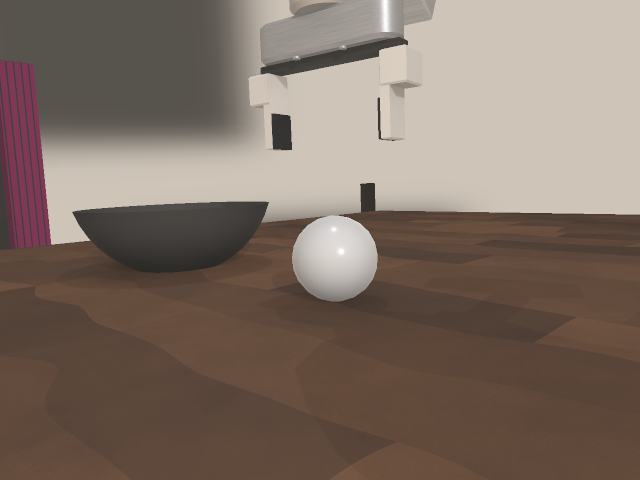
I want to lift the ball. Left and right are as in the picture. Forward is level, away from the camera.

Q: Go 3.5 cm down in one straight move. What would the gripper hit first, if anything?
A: Nothing
